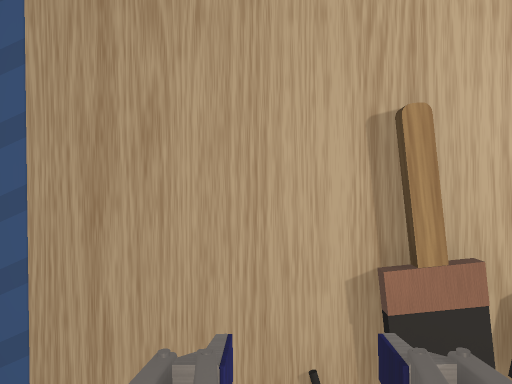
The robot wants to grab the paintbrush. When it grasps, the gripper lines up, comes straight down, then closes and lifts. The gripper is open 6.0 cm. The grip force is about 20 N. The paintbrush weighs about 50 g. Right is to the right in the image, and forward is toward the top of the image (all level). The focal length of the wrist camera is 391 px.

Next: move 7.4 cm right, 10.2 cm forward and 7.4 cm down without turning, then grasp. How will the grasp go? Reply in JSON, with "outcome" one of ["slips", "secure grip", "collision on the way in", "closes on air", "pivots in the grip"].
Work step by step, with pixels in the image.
Open fingertips: (366, 135) and (468, 134)
Their height above the table: 0.9 cm
Way in: clear.
The fingers overlap it by 0.3 cm from their tips.
Width at the pads: 1.9 cm
Once gripped, the pads press on it head-on.
Weight: about 50 g
Center of mass: (430, 275), 8.6 cm horizontally from the middle of where it's gripped
The pads can hold that.
Answer: {"outcome": "secure grip"}

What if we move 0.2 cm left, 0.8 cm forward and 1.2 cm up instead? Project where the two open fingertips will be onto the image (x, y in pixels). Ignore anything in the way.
(226, 349) and (383, 348)

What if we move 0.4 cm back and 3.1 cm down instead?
(238, 337) and (360, 337)
